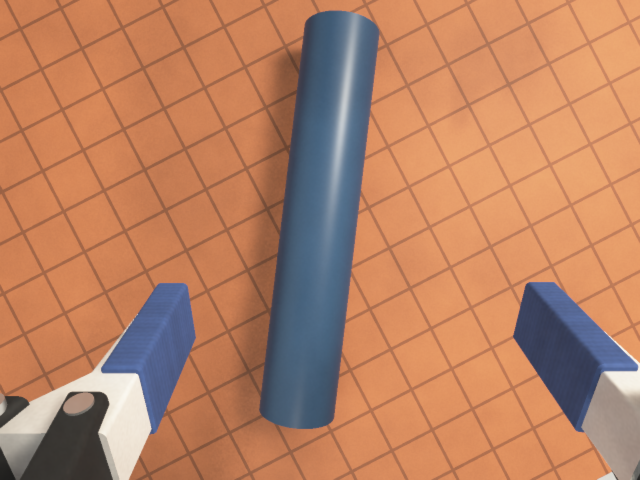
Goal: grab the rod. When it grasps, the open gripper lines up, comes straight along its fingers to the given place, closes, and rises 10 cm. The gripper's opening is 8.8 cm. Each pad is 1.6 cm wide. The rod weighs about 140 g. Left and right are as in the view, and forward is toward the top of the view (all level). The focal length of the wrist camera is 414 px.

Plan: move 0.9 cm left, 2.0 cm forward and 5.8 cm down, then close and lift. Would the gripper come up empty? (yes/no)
yes

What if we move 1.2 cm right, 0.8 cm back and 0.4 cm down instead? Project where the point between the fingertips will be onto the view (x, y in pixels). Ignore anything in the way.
(396, 338)

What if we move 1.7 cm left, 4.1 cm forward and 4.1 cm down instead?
(298, 182)

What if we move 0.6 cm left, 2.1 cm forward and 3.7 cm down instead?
(330, 233)

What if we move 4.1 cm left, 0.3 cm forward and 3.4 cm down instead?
(229, 285)
